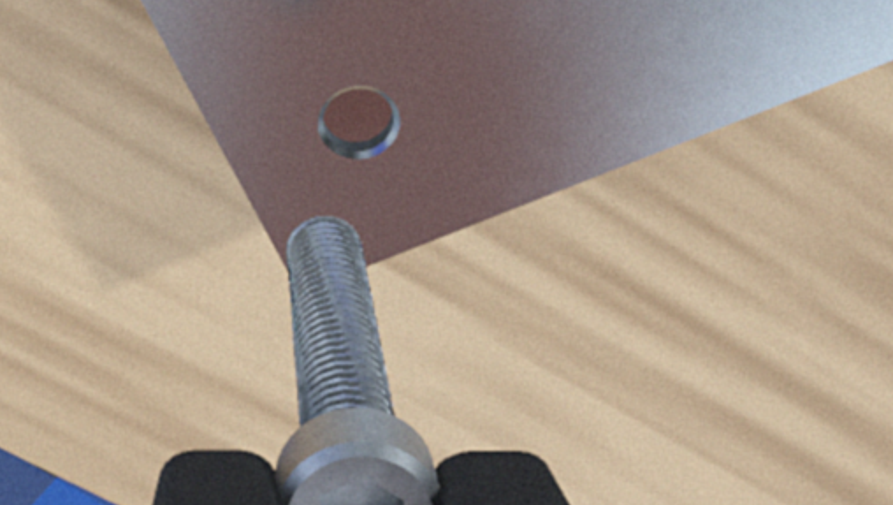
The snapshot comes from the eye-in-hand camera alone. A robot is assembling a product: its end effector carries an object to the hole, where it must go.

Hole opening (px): [358, 123]
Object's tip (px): [324, 249]
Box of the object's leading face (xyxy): [286, 214, 361, 283]
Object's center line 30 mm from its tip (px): [352, 458]
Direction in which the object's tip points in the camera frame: [0.01, -0.39, 0.92]
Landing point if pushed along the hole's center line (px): [308, 92]
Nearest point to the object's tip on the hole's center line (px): [383, 283]
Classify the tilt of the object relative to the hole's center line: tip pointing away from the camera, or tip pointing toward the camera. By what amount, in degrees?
Away, 7°
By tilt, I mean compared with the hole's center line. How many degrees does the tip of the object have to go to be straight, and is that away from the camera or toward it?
7°, toward the camera
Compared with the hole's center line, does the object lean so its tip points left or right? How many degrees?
Left, 1°
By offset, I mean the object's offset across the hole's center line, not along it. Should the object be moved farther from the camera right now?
Yes
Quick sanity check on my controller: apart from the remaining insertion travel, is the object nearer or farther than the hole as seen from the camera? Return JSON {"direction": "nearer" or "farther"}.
{"direction": "nearer"}
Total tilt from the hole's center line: 7°
